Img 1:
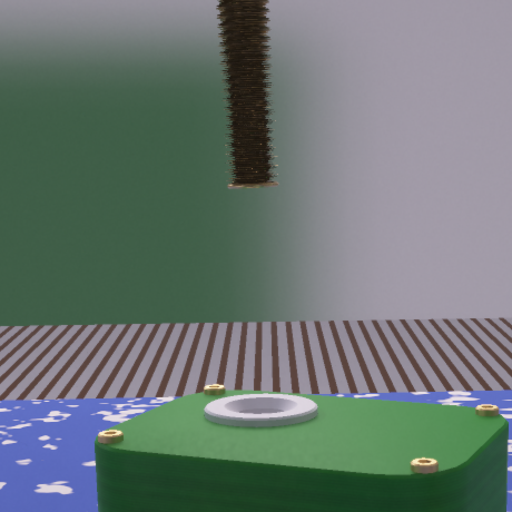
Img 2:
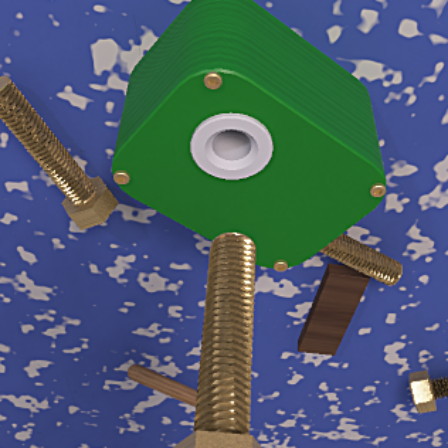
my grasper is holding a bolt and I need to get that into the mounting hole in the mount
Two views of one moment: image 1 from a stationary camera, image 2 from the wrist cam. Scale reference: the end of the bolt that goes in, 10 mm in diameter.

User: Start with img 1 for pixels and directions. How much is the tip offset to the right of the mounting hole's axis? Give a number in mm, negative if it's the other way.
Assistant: -0.5

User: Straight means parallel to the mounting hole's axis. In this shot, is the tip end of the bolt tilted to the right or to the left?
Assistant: It's tilted to the right.

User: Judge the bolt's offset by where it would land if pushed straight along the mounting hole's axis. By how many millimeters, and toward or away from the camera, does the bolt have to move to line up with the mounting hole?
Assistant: 6.7 mm toward the camera.

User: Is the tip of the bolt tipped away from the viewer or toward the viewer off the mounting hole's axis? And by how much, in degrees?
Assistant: Toward, 1°

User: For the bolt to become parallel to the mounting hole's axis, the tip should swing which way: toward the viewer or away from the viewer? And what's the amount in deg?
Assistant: Away, 1°
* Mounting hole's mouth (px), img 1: [261, 405]
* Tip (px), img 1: [253, 187]
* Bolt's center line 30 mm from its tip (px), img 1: [243, 19]
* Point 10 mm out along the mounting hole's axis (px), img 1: [259, 353]
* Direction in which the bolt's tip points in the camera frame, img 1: [0.04, 0.97, 0.23]
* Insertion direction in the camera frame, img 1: [0.01, 0.97, 0.24]
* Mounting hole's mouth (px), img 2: [231, 149]
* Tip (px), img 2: [233, 247]
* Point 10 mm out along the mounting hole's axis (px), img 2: [230, 175]
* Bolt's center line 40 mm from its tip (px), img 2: [222, 411]
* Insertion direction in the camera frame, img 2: [0.00, -0.70, 0.72]
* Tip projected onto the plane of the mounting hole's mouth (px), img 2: [235, 130]
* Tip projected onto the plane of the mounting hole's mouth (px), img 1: [258, 397]
